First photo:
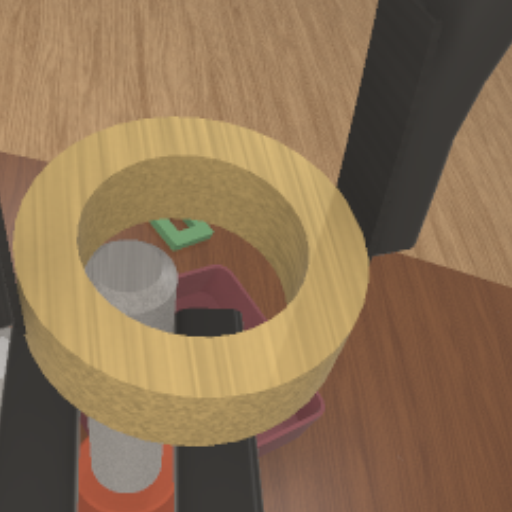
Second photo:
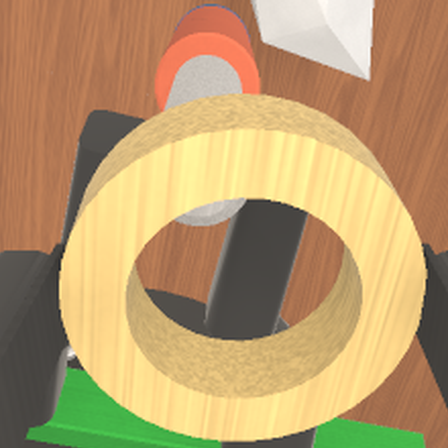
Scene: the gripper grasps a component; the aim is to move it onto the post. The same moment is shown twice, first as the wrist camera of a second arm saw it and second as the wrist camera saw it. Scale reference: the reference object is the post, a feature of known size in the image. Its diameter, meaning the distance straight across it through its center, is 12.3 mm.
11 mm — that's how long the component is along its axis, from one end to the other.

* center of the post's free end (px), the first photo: (128, 265)
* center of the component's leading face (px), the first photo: (183, 298)
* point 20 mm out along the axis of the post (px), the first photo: (129, 139)
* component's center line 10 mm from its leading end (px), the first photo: (193, 244)
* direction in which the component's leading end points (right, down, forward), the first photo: [-0.04, 0.50, 0.86]
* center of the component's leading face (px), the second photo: (239, 255)
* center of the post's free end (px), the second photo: (198, 181)
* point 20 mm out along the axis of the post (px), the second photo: (192, 251)
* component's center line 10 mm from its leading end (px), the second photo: (243, 301)
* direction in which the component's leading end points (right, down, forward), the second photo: [-0.05, -0.55, 0.83]
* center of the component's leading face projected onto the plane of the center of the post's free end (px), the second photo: (239, 248)
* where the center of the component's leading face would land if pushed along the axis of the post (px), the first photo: (182, 310)
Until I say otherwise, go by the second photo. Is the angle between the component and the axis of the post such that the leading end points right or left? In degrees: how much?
1° left
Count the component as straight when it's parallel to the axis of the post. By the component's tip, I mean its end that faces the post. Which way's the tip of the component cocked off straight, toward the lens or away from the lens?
Toward
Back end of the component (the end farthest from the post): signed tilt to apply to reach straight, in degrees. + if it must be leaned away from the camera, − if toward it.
-5°
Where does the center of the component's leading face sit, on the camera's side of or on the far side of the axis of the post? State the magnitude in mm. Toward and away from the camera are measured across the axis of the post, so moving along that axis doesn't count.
8.1 mm to the far side
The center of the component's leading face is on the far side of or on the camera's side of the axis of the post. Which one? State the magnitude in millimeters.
8.1 mm to the far side
